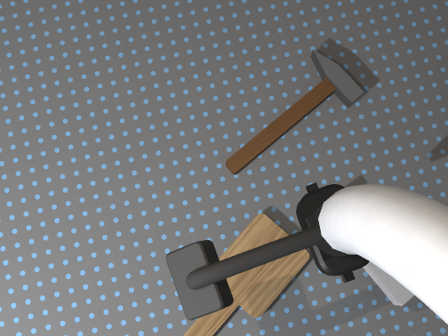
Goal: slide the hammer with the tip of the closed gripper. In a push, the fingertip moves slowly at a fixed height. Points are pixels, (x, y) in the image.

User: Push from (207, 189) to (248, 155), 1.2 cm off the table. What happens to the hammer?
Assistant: It slides along with almost no turn.
